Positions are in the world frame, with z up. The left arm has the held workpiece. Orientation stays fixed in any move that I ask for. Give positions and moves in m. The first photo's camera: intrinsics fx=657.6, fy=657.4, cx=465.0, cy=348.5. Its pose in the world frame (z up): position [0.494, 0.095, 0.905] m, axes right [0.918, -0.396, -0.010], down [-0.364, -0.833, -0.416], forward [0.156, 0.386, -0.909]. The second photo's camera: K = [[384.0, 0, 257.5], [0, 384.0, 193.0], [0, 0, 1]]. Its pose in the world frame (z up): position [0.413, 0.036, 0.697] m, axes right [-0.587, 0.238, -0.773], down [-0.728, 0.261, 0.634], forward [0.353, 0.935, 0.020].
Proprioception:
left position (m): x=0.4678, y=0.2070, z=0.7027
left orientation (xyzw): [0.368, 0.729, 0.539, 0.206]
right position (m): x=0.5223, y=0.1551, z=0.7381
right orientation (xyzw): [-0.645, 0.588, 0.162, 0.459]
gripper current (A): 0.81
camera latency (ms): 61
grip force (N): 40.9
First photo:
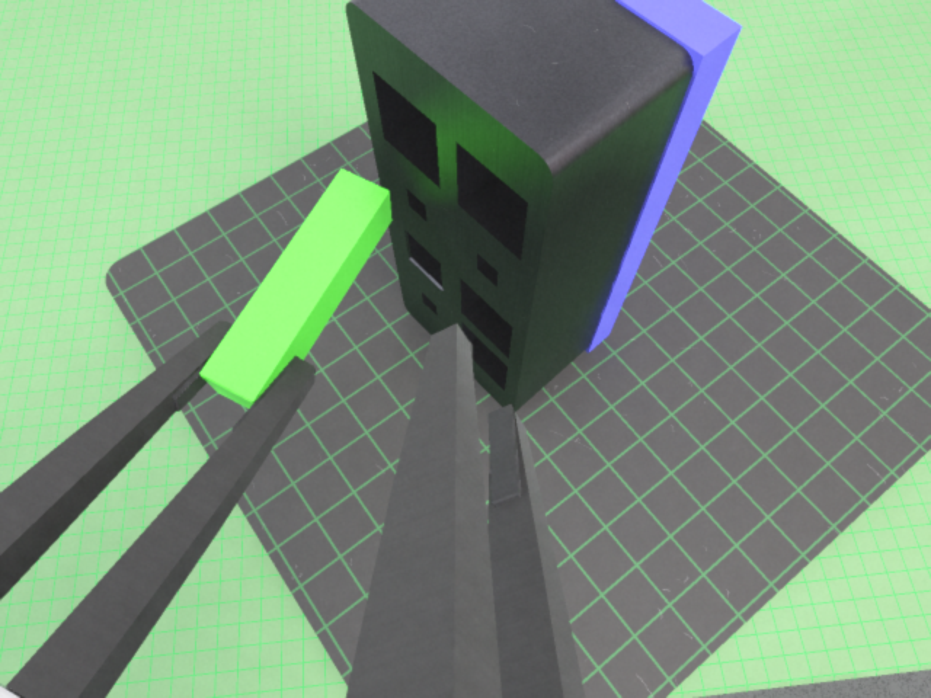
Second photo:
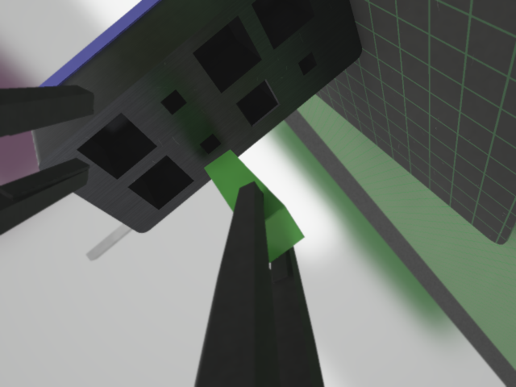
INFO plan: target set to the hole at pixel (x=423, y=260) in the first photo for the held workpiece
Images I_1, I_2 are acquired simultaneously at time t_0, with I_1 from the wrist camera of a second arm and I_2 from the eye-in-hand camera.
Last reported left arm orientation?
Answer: [0.368, 0.729, 0.539, 0.206]
